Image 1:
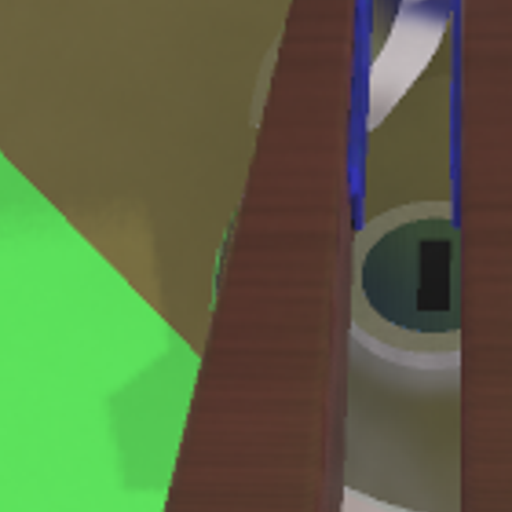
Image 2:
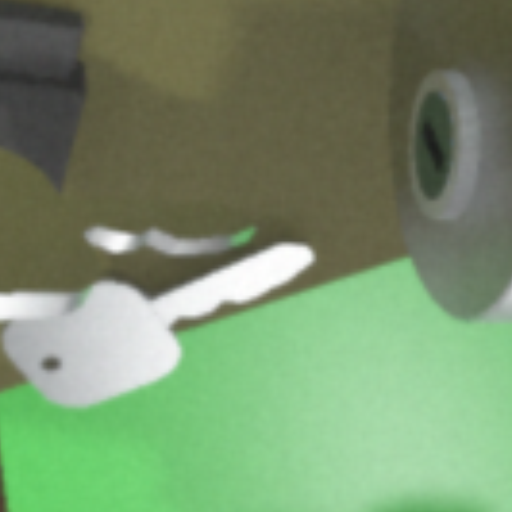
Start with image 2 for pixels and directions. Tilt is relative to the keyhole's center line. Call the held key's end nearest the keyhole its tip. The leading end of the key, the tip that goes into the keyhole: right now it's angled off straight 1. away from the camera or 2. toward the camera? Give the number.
1
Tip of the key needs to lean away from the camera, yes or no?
No
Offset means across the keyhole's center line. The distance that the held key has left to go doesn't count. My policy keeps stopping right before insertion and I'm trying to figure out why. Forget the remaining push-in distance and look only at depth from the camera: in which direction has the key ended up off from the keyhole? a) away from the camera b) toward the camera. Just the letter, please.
a
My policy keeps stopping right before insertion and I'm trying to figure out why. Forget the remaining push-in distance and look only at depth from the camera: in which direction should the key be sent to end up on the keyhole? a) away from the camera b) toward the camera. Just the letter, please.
b
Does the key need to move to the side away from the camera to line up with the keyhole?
No
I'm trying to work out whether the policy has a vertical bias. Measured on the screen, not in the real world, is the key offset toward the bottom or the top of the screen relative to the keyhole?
Bottom
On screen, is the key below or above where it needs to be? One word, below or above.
below
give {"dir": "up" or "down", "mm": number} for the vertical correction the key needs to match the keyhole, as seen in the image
{"dir": "up", "mm": 10.9}
